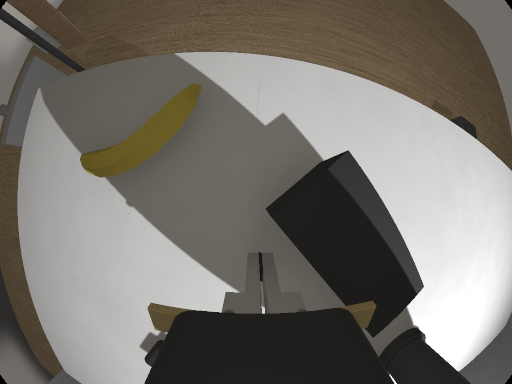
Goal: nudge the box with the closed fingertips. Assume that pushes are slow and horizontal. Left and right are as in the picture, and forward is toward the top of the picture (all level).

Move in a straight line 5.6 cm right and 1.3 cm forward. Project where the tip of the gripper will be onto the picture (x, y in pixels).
(322, 242)

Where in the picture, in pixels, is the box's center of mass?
(352, 252)

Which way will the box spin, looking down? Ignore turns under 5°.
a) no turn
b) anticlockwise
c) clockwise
c

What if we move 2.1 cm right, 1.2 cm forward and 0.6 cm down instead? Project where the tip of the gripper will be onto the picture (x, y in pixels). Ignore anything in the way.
(283, 242)
